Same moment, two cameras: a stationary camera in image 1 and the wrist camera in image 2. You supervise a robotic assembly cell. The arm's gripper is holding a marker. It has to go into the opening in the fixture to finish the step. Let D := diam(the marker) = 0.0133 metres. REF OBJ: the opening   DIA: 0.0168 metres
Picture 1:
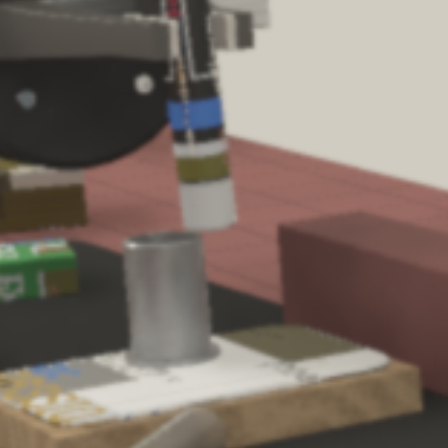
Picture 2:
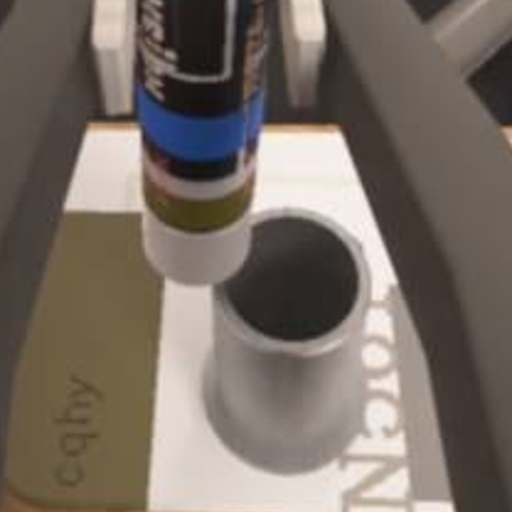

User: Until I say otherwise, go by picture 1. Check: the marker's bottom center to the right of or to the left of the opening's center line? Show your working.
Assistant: Bottom at x=210, y=226, opening at x=162, y=238
Gap along the axis ≈ 1.7 mm
Pushed straight in, it lands at x=211, y=233
Its miss has a component of 49.0 px right
Scale that way ≈ 4.04 px/mm
Offset = 49.0 / 4.04 = 12.1 mm
Final answer: Right
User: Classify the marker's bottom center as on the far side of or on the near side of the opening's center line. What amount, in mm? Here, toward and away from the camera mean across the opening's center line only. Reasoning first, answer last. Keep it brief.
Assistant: Picture 1: bottom at x=210, y=226, opening at x=162, y=238
Picture 2: bottom at x=196, y=241, opening at x=291, y=275
Let g be the gap along the axis, d the offset away from picture 1's camera, and s the offset to the right in picture 1
s ≈ 12.1 mm
In picture 1 it looks 1.9 mm out along the axis: 0.98 g + 0.17 d = 1.9
In picture 2 it looks 2.9 mm out along the axis: 0.49 g - 0.83 d + 0.28 s = 2.9
Solving: g = 1.7 mm, d = 1.6 mm
Final answer: Far side, 1.6 mm
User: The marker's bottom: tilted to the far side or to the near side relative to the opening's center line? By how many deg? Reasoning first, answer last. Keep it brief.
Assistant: If it were straight, the marker would be seen about 80° from end-on
It's seen about 79° from end-on
Its tail end leans 80 - 79 = 1° to the near side, so its bottom points to the far side
Final answer: Far side, 1°
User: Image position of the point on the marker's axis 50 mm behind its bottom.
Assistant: x=185, y=31
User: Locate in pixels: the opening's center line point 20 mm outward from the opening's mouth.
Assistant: x=155, y=159
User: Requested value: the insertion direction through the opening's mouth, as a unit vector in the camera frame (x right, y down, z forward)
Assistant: [0.05, 0.98, 0.20]
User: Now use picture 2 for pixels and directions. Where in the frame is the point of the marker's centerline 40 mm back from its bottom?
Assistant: x=203, y=21
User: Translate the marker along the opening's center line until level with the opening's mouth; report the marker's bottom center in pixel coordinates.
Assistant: x=197, y=249
